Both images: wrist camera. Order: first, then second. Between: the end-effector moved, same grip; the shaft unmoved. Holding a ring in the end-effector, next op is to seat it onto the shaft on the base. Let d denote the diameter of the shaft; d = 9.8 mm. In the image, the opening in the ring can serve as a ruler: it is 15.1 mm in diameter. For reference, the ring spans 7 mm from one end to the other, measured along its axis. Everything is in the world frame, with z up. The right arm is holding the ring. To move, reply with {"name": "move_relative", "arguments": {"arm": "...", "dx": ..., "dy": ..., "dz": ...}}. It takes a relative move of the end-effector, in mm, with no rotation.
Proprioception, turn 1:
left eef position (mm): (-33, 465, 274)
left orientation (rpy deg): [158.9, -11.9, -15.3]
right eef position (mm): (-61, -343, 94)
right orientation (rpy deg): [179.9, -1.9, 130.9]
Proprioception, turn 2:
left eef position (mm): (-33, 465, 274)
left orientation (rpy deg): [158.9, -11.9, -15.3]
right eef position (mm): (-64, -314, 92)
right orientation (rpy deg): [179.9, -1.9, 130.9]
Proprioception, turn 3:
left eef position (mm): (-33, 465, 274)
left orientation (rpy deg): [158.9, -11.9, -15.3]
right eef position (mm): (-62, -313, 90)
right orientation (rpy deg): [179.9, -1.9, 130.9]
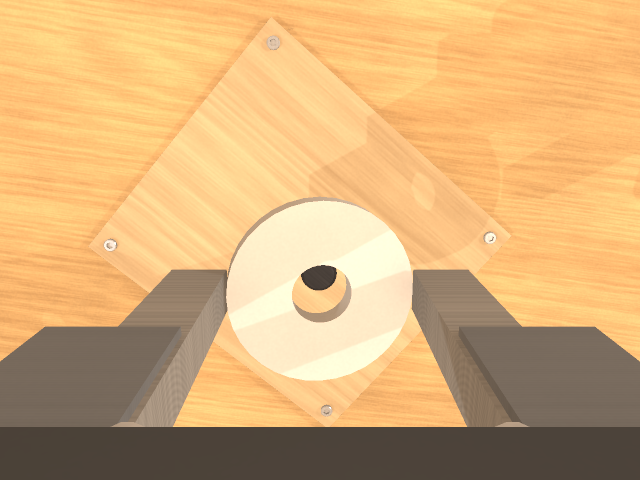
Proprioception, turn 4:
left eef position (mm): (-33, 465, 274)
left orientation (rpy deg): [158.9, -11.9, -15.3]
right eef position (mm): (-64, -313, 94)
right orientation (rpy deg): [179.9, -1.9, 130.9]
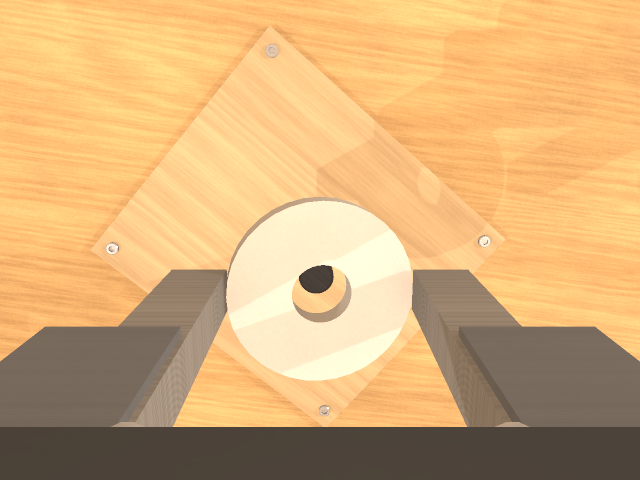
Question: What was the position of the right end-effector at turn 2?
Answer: (-64, -314, 92)
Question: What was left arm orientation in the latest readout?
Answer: [158.9, -11.9, -15.3]
